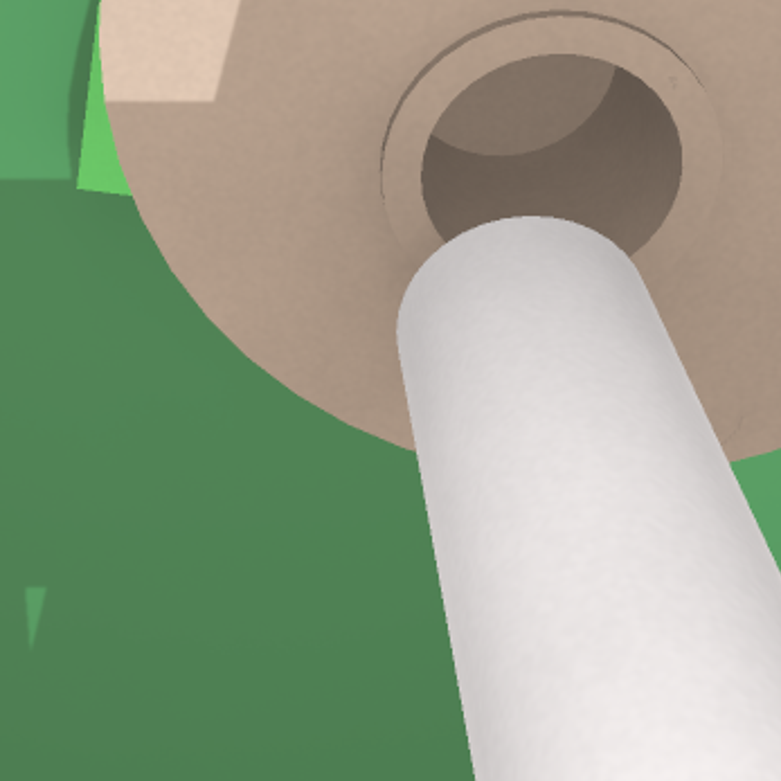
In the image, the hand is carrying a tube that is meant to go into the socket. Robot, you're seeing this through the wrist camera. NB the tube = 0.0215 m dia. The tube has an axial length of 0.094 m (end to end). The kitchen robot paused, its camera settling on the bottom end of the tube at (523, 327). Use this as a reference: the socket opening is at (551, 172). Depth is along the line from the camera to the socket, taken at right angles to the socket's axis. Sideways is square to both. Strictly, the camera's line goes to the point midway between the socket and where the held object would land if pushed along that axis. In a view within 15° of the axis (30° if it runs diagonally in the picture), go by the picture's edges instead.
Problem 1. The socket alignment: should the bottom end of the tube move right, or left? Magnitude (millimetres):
6.4 mm right
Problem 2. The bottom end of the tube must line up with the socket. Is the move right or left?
right
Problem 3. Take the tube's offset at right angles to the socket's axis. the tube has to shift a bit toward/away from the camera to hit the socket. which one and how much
toward, 11.1 mm
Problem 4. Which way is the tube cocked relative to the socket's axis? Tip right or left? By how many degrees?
1° left
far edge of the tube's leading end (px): (558, 426)
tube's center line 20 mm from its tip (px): (573, 484)
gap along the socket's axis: 4.1 mm
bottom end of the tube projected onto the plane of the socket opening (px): (515, 300)
